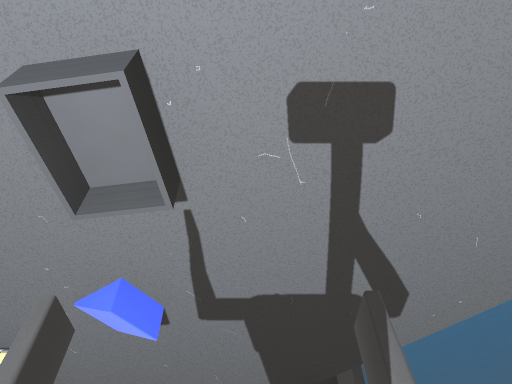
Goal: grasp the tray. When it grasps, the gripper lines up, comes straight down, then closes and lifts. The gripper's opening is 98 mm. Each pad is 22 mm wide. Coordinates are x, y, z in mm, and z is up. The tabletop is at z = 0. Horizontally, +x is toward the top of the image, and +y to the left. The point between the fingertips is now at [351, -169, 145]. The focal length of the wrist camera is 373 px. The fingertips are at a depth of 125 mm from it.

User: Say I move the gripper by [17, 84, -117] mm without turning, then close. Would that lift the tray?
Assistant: Yes
